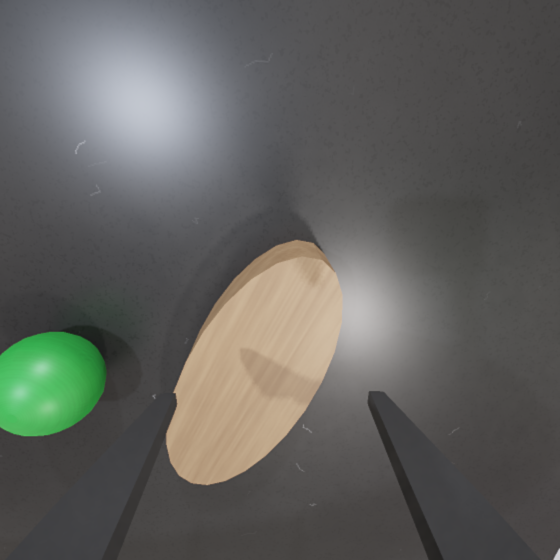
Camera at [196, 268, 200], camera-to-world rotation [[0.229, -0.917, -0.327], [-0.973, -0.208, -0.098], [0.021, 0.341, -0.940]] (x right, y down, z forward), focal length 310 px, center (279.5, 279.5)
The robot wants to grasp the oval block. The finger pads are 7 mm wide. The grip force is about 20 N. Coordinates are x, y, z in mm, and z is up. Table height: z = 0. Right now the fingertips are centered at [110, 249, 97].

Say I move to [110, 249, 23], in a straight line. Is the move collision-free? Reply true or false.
false

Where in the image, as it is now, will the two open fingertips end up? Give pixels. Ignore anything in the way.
[211, 315] and [334, 315]
